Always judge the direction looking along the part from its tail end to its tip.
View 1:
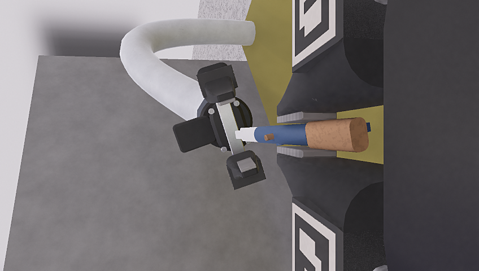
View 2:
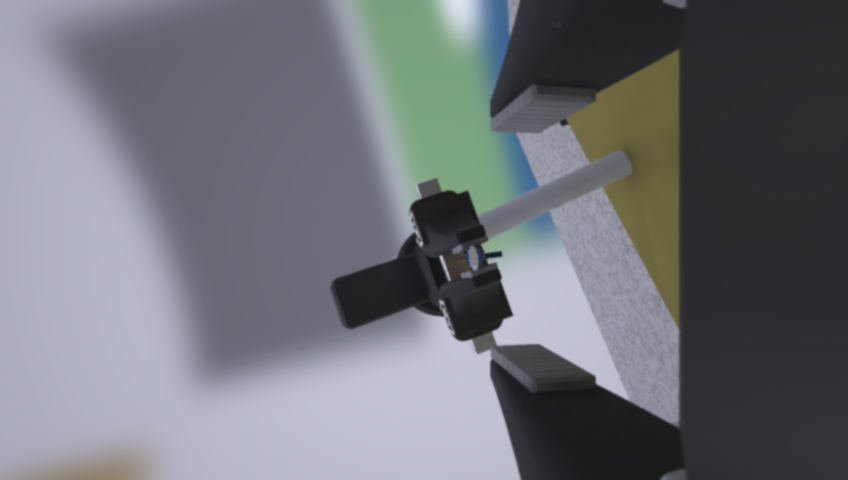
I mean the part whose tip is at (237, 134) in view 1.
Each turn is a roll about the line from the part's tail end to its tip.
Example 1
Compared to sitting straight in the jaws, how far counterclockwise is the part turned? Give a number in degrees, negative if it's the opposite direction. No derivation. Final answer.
12
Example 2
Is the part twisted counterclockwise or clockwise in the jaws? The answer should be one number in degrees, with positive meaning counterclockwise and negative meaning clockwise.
12
